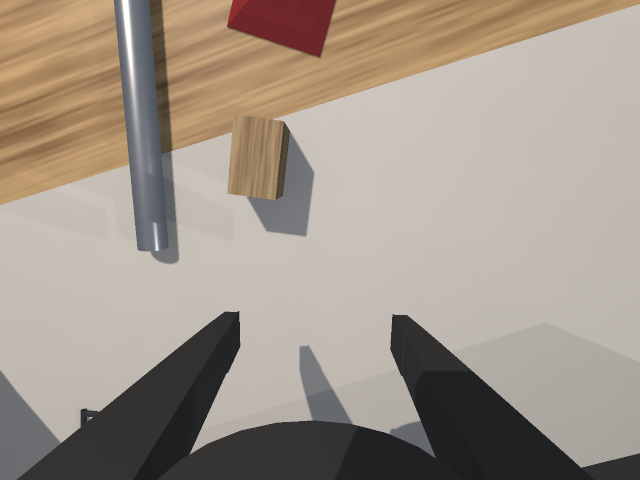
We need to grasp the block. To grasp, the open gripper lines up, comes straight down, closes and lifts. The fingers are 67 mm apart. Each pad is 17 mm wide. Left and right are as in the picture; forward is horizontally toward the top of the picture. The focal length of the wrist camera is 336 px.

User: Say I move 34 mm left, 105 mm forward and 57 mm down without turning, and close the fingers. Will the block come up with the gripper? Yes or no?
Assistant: No
